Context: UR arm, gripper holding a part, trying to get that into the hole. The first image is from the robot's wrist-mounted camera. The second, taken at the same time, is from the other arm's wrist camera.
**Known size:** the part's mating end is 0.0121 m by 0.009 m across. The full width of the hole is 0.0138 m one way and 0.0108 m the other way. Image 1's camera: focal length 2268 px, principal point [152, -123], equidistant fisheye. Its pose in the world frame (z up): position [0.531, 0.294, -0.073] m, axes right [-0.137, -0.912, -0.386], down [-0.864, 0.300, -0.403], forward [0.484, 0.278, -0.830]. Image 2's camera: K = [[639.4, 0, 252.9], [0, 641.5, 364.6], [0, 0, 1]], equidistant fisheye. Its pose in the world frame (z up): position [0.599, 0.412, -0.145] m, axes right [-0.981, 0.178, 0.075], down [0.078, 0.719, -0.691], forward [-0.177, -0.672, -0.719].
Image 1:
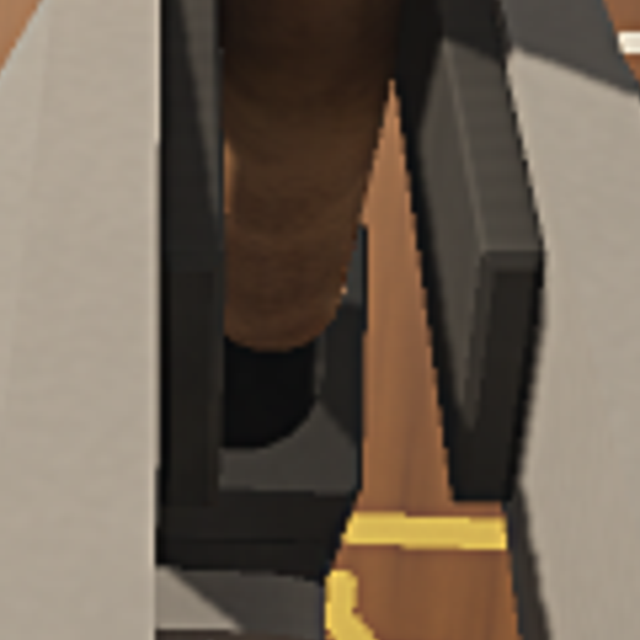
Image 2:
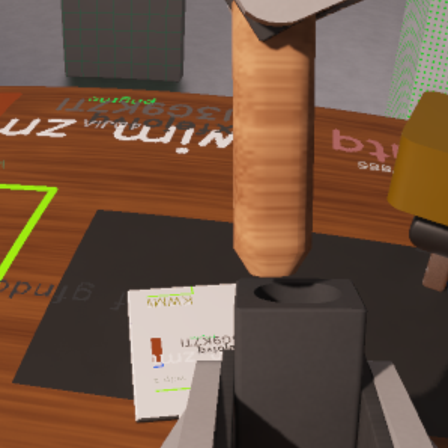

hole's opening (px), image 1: [240, 349]
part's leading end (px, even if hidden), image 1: [266, 280]
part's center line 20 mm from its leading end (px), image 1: [282, 165]
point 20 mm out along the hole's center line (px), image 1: [253, 246]
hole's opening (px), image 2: [297, 292]
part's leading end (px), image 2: [272, 271]
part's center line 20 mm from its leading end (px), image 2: [273, 143]
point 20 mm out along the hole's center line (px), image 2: [300, 163]
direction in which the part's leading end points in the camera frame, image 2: [0.00, 0.92, 0.40]
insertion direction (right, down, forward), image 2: [0.00, 0.92, 0.40]
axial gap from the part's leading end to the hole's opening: 2.9 mm
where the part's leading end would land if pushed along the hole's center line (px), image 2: [272, 289]
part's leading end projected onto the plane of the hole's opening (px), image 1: [264, 294]
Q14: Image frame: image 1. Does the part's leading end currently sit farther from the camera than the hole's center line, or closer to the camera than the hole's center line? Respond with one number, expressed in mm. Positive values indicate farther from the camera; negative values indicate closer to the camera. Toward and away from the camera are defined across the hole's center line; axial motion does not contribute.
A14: 4.0
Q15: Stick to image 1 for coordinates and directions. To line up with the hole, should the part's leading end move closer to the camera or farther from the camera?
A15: closer
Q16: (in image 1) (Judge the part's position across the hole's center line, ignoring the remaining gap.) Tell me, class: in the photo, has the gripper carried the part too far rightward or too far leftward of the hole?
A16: It has carried it too far rightward.
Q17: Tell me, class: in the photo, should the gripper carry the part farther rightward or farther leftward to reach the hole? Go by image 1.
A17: It should carry it farther leftward.
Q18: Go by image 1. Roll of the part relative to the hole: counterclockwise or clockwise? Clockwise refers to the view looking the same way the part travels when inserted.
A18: counterclockwise
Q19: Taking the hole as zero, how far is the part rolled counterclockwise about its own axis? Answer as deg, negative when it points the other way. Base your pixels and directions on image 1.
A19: 8
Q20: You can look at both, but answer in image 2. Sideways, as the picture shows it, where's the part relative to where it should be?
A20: Too far left
